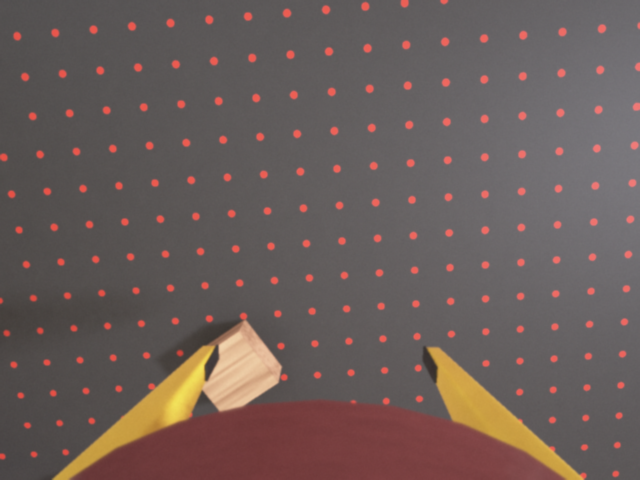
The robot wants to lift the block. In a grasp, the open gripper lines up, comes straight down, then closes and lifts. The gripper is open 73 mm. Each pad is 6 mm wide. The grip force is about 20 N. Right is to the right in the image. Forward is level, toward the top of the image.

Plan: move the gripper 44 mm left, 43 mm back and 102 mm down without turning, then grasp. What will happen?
It slips out as the fingers close.

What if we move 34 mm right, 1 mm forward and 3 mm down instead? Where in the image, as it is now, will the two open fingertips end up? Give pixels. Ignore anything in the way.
(315, 346) and (515, 348)

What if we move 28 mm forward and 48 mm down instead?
(242, 250) and (400, 251)
